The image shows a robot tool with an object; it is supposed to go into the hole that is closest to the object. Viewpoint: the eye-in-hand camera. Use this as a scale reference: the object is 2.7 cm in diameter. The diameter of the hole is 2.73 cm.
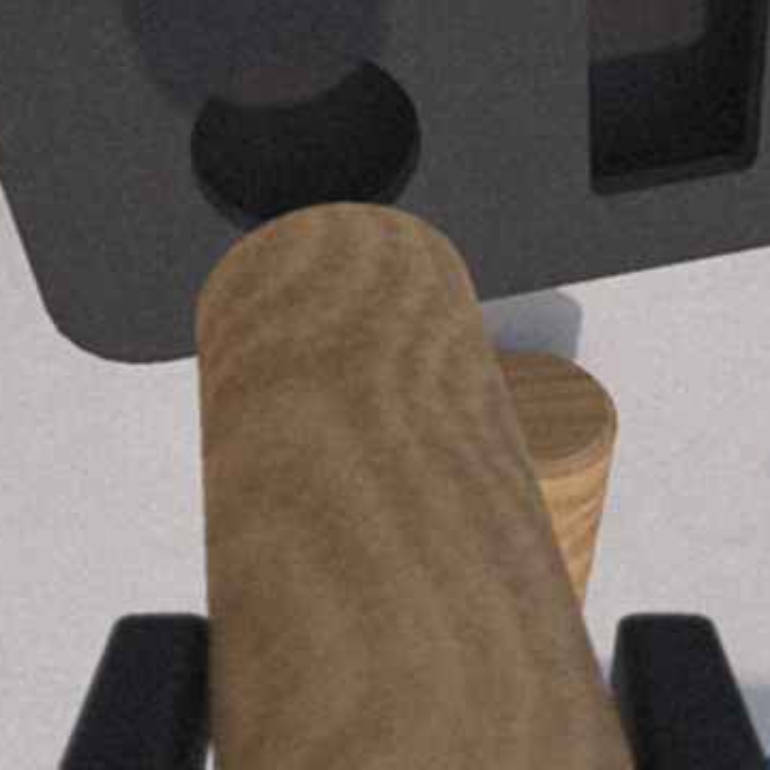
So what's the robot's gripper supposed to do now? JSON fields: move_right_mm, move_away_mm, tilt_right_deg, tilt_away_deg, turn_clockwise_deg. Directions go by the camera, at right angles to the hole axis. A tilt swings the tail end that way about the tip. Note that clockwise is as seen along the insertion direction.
{"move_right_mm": 0.0, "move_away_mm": -0.2, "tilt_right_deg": 0, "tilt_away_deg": 0, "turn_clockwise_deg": 0}

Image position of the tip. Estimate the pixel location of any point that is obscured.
[334, 301]

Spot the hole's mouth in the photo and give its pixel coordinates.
[307, 150]

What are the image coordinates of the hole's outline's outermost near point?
[289, 50]

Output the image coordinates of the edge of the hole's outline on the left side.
[191, 171]

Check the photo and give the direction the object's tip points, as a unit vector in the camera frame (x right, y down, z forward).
[-0.18, -0.54, 0.83]

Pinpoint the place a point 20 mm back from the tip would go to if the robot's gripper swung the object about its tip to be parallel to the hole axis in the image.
[361, 456]

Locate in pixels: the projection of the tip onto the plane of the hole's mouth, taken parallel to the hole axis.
[307, 151]
